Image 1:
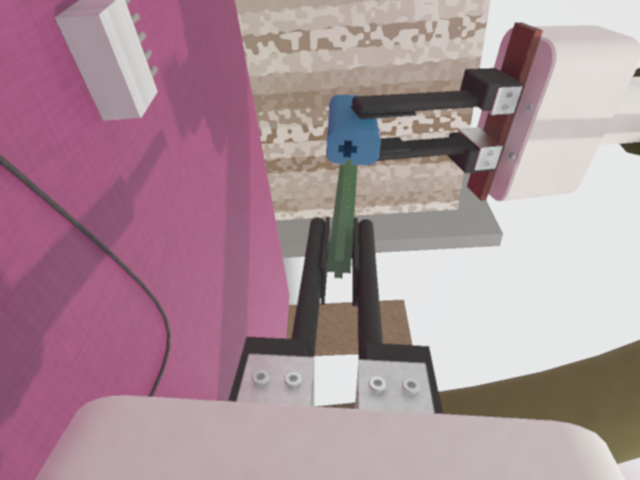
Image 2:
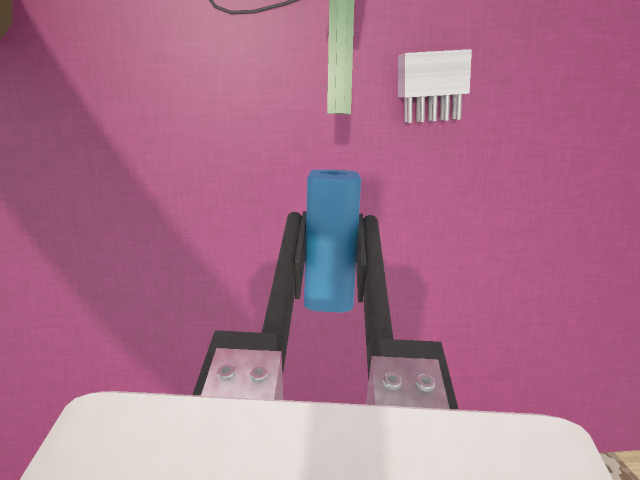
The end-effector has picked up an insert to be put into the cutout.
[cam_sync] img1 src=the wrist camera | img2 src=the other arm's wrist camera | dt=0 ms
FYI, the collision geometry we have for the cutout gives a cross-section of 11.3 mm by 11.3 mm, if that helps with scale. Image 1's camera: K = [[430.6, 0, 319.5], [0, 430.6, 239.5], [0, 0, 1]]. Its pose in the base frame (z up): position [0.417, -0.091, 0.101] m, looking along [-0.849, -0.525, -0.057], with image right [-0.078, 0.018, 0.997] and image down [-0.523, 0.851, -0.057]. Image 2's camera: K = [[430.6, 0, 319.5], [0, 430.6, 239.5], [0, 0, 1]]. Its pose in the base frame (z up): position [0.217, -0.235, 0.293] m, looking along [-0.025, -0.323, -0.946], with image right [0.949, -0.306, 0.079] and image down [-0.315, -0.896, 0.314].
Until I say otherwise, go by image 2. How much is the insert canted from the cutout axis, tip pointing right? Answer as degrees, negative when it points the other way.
+1
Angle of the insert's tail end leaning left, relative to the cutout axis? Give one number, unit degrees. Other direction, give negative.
+1
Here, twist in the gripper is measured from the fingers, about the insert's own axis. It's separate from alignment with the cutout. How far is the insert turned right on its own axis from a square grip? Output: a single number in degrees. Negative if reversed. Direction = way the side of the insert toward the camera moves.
0
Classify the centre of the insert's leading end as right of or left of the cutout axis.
Right
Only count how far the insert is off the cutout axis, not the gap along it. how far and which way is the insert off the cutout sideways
1.4 mm right
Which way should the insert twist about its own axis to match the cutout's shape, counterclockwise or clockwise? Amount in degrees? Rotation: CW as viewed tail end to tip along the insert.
Clockwise, 2°
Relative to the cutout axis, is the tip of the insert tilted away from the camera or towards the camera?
Towards
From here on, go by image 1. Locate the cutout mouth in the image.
(347, 149)
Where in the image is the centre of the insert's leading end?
(348, 167)
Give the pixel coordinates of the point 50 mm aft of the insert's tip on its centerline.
(343, 222)
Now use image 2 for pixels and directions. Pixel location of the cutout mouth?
(333, 173)
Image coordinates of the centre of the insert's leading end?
(338, 113)
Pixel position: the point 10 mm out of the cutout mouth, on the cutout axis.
(334, 149)
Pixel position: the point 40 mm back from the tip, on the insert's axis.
(341, 10)
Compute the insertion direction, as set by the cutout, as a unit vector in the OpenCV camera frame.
[-0.03, 0.96, 0.28]
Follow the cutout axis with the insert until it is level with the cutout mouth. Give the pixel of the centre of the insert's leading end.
(336, 173)
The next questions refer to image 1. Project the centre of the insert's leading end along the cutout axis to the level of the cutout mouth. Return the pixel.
(348, 146)
